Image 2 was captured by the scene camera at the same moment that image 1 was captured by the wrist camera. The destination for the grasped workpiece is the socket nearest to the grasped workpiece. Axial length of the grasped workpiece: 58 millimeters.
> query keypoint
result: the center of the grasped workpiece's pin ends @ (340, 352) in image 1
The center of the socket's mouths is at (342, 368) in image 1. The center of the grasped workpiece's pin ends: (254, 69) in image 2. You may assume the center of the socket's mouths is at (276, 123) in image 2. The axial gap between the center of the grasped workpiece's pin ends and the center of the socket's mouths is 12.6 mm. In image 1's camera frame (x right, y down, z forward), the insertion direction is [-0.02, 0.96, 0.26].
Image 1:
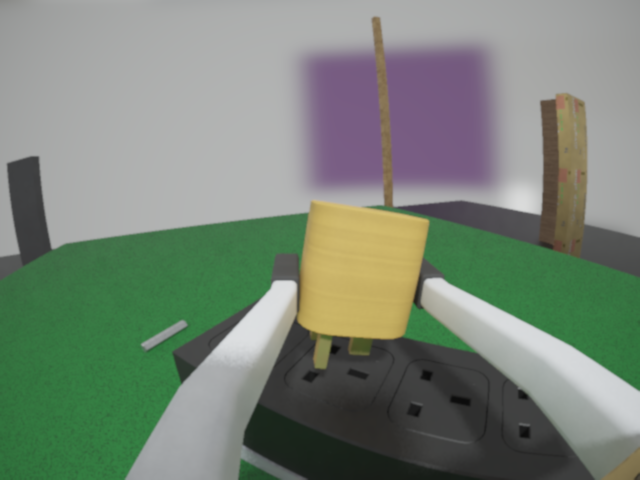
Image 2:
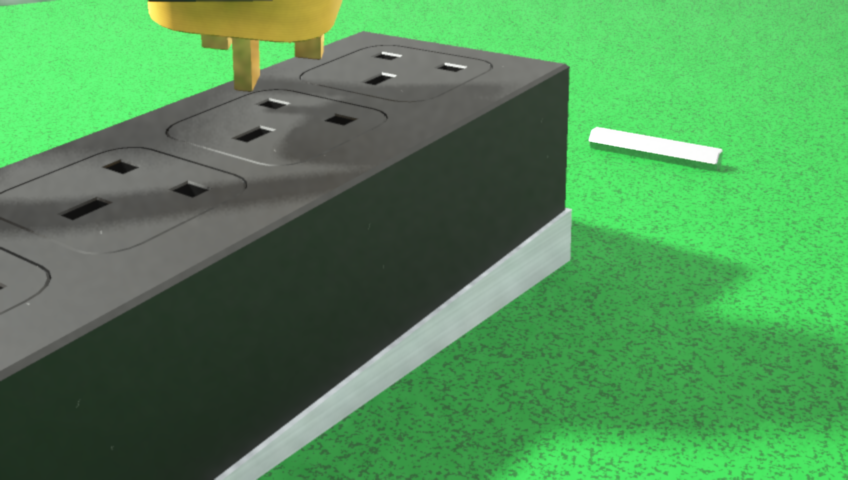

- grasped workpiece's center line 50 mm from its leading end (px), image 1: (363, 229)
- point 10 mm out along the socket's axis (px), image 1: (343, 350)
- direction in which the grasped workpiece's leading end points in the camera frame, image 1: [-0.15, 0.98, 0.12]
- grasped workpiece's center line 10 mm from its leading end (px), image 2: (253, 28)
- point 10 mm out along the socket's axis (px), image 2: (271, 82)
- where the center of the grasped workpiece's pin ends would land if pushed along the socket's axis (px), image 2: (261, 120)
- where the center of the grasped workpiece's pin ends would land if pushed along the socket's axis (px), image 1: (338, 374)

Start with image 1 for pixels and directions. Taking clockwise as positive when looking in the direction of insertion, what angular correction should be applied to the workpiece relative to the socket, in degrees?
33°

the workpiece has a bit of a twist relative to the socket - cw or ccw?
ccw

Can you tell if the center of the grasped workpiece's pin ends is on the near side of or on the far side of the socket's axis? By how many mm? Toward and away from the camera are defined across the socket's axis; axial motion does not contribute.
near side, 4.4 mm

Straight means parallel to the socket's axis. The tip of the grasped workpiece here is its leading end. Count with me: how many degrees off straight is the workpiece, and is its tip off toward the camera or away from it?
9 degrees, toward the camera.

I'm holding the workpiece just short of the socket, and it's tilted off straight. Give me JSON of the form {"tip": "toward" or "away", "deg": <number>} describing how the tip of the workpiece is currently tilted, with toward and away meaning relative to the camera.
{"tip": "toward", "deg": 9}

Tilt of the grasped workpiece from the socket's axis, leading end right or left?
left

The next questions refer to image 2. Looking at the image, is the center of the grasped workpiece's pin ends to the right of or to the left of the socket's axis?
left
